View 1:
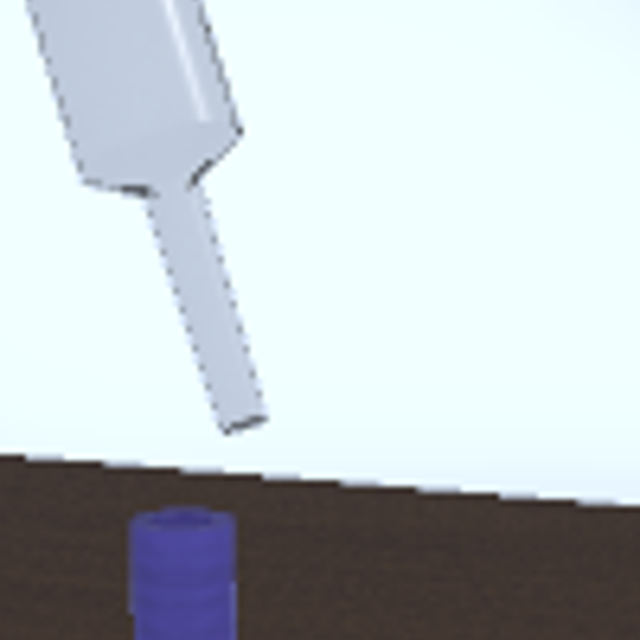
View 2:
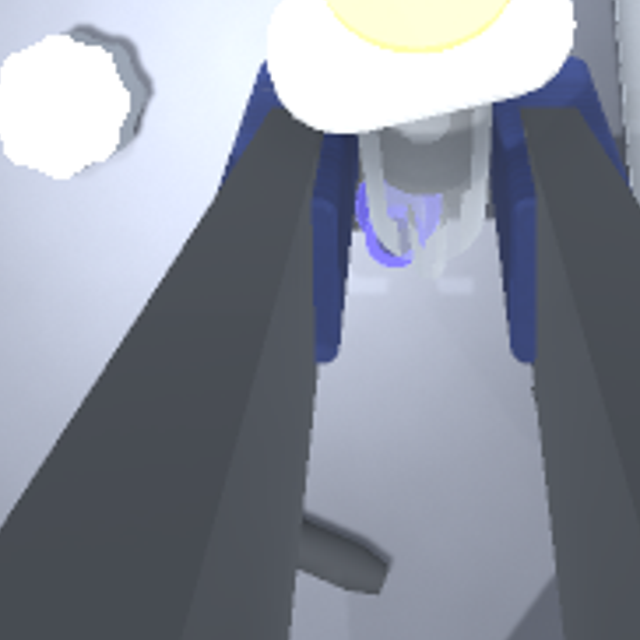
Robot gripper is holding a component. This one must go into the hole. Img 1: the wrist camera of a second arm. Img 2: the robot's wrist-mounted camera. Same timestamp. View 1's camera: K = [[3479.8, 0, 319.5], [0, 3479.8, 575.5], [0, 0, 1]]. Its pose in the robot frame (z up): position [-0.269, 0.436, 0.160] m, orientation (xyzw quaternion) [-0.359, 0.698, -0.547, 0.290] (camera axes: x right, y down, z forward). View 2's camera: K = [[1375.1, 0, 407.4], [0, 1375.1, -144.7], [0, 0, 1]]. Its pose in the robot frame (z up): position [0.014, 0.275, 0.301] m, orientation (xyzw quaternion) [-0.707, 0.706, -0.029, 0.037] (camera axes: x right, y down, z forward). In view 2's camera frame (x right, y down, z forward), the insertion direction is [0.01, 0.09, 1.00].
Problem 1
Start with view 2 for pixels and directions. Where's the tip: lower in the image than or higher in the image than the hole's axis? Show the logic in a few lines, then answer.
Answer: Tip at (429, 265), hole at (395, 236)
Gap along the axis ≈ 8.1 mm
Pushed straight in, it lands at (429, 253)
Its miss has a component of 17.1 px down in the image
Scale that way ≈ 6.98 px/mm
Offset = 17.1 / 6.98 = 2.4 mm
Answer: lower
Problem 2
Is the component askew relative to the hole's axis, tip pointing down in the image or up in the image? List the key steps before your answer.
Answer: Tip at (429, 265)
50 mm back along its center line: (424, 129)
If it were straight, that would be at (431, 362)
The difference has a component of 222.6 px up in the image
At about 9.54 px/mm, that's 222.6 / 9.54 = 23.3 mm
Its rear end leans asin(23.3 / 50) = 28° that way, so its tip points down in the image
Answer: down
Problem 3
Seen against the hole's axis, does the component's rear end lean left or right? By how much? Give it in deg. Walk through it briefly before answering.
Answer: Tip at (429, 265)
50 mm back along its center line: (424, 129)
If it were straight, that would be at (431, 362)
The difference has a component of 6.9 px left
At about 9.34 px/mm, that's 6.9 / 9.34 = 0.7 mm
Its rear end leans asin(0.7 / 50) = 1° that way, so its tip points right
Answer: 1 deg left
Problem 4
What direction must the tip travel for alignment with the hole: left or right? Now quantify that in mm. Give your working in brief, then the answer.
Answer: Tip at (429, 265), hole at (395, 236)
Gap along the axis ≈ 8.1 mm
Pushed straight in, it lands at (429, 253)
Its miss has a component of 34.0 px right
Scale that way ≈ 6.83 px/mm
Offset = 34.0 / 6.83 = 5.0 mm
Answer: 5.0 mm left
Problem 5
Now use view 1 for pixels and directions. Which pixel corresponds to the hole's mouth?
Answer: (182, 520)
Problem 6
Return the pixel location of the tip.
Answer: (244, 425)
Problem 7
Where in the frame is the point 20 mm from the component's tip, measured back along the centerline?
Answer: (177, 208)
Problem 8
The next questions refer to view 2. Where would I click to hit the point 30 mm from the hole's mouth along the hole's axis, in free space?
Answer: (390, 280)
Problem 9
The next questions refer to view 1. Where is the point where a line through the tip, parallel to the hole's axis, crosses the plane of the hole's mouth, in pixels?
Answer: (246, 517)
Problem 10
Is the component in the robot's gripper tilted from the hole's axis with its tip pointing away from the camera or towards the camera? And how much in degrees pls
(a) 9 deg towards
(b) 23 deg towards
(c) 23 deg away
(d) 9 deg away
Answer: b
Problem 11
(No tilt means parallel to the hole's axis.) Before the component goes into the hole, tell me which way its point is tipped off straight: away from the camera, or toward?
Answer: Toward
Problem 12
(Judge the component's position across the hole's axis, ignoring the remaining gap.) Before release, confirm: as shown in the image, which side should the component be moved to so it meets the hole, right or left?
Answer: Left
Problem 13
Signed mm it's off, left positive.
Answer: -5.5 mm
